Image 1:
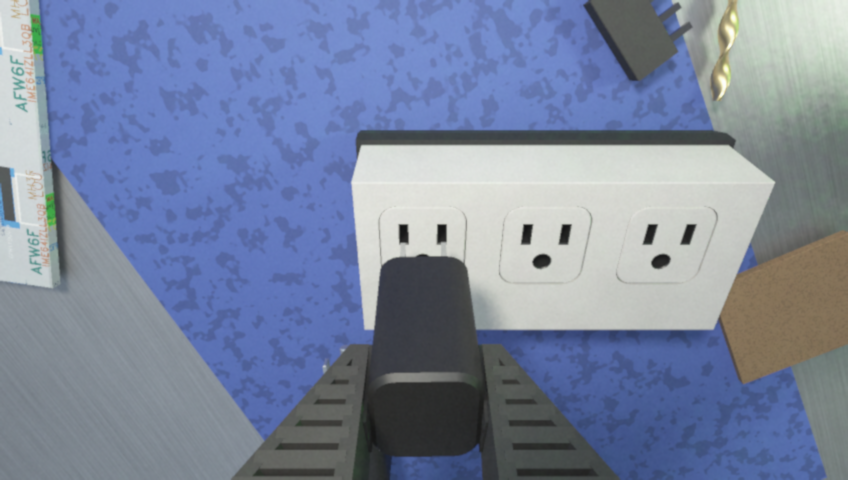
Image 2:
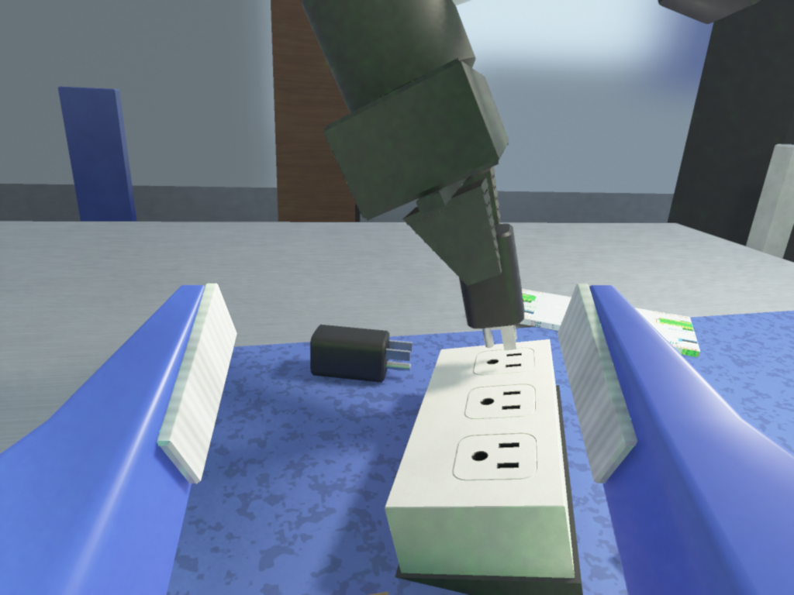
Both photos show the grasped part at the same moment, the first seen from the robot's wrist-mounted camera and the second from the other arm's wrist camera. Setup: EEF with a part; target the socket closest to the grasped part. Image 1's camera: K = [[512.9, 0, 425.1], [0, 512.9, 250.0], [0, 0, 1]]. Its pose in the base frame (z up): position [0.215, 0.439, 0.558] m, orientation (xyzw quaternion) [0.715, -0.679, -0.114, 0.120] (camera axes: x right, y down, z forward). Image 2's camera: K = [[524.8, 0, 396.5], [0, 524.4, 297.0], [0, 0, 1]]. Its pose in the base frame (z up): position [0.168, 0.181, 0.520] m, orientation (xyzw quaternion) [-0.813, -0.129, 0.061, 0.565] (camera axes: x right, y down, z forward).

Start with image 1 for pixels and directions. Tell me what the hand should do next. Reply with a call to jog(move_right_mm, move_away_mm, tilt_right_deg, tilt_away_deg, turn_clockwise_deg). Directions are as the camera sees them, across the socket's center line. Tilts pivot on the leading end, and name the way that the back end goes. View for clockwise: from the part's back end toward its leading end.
jog(-0.2, -0.2, -1, 0, 0)
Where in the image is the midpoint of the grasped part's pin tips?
(423, 263)
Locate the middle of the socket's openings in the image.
(422, 247)
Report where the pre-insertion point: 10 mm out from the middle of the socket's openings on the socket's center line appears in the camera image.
(422, 264)
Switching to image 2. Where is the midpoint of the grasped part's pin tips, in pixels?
(500, 345)
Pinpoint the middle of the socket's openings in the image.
(503, 360)
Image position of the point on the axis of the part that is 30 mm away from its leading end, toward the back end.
(492, 292)
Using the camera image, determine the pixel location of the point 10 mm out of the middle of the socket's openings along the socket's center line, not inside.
(501, 343)
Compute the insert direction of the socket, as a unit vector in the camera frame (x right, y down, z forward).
[0.20, 0.93, 0.29]
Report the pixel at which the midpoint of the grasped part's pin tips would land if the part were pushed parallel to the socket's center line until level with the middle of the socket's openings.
(503, 361)
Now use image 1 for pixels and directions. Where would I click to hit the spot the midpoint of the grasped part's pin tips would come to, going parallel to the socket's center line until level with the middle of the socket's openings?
(423, 247)
